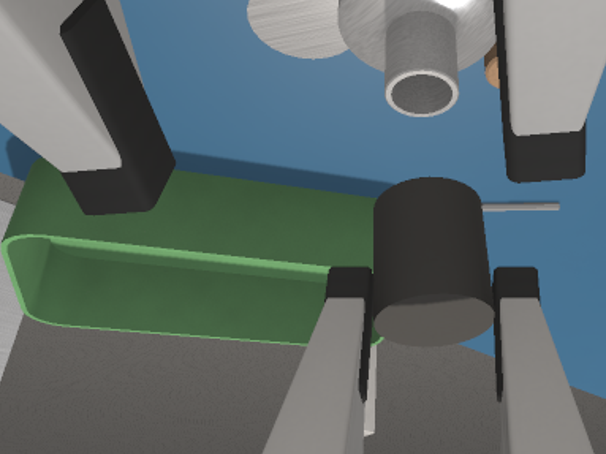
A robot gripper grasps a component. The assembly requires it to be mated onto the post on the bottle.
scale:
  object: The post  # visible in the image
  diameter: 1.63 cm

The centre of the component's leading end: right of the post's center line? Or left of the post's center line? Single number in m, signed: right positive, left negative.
+0.0007

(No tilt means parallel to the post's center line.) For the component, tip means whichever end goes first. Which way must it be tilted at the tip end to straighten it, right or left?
right

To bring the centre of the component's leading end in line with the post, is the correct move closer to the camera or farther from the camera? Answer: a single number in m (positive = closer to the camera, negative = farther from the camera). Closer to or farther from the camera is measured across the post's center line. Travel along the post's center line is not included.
-0.0037

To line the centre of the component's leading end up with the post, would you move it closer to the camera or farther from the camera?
farther

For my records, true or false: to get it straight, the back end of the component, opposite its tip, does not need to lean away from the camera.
False

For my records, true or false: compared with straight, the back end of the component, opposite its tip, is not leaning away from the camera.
True

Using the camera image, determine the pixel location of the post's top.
[421, 94]

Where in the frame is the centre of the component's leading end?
[427, 207]

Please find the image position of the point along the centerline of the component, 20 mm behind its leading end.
[433, 307]

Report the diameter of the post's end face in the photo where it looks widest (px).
75 px

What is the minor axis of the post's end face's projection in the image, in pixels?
48 px

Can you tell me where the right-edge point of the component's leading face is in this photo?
[481, 204]

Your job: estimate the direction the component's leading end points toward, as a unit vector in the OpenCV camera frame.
[-0.07, -0.76, 0.64]

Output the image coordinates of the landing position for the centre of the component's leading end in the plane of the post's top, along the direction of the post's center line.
[425, 83]

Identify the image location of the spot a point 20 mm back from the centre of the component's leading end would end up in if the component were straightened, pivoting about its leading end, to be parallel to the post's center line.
[429, 309]
